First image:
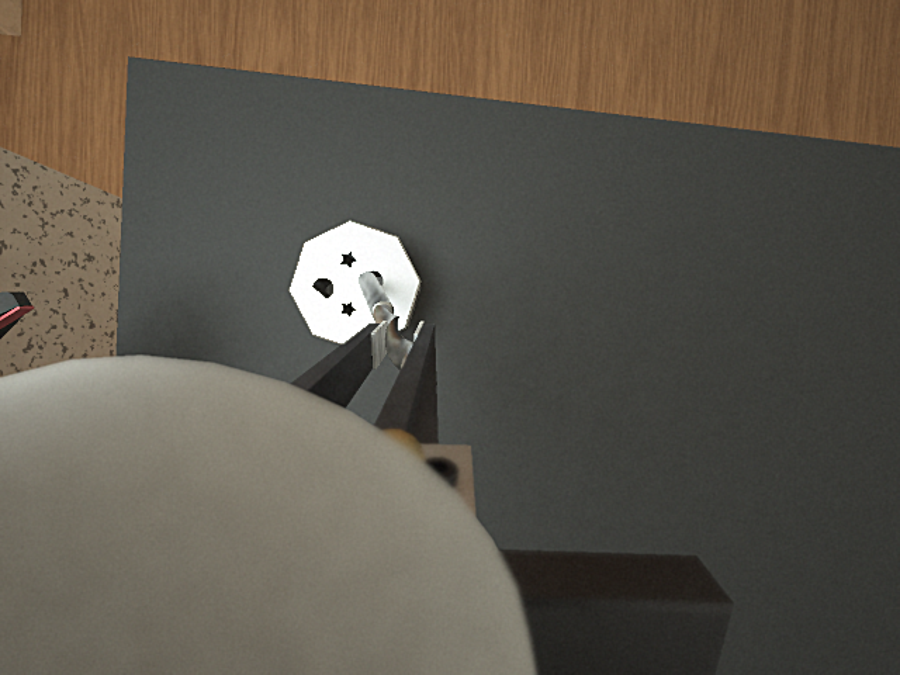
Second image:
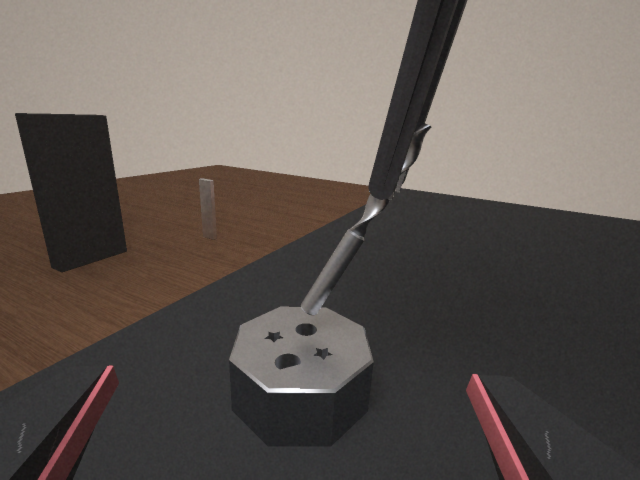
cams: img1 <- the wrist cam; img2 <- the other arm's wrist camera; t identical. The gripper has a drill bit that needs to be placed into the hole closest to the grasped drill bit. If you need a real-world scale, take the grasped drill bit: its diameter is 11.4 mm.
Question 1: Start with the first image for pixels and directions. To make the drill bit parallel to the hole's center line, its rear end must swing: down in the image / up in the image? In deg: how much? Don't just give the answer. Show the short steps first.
Leading end at (366, 280)
50 mm back along its center line: (381, 308)
If it were straight, that would be at (350, 266)
The difference has a component of 40.3 px down in the image
At about 2.04 px/mm, that's 40.3 / 2.04 = 19.8 mm
Its rear end leans asin(19.8 / 50) = 23° that way, so its leading end points up in the image
Final answer: Up, 23°

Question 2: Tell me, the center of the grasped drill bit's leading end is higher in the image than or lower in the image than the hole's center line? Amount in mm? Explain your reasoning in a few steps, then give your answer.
Leading end at (366, 280), hole at (372, 280)
Gap along the axis ≈ 14.9 mm
Pushed straight in, it lands at (370, 282)
Its miss has a component of 2.3 px down in the image
Scale that way ≈ 1.52 px/mm
Offset = 2.3 / 1.52 = 1.5 mm
Final answer: Lower, 1.5 mm

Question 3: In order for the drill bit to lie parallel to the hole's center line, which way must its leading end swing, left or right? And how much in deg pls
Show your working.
Leading end at (366, 280)
50 mm back along its center line: (381, 308)
If it were straight, that would be at (350, 266)
The difference has a component of 28.3 px right
At about 2.06 px/mm, that's 28.3 / 2.06 = 13.7 mm
Its rear end leans asin(13.7 / 50) = 16° that way, so its leading end points left
Final answer: Right, 16°
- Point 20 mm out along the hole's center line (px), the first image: (368, 276)
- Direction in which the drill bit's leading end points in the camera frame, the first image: [-0.34, -0.42, 0.84]
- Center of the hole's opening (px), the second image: (306, 329)
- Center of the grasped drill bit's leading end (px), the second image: (307, 310)
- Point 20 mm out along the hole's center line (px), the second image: (307, 301)
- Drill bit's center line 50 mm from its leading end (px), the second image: (351, 242)
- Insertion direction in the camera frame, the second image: [-0.04, 0.94, 0.34]
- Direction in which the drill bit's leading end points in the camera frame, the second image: [-0.51, 0.83, 0.21]
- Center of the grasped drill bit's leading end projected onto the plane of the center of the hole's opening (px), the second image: (307, 331)

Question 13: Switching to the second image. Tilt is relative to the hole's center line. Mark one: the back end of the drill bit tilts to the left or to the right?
right

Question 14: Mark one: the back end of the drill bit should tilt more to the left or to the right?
left

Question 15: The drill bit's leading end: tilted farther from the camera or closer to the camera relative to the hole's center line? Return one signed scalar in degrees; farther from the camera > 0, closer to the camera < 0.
-5

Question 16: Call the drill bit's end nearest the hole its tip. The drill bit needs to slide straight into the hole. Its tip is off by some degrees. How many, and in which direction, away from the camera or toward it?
5 degrees, toward the camera.
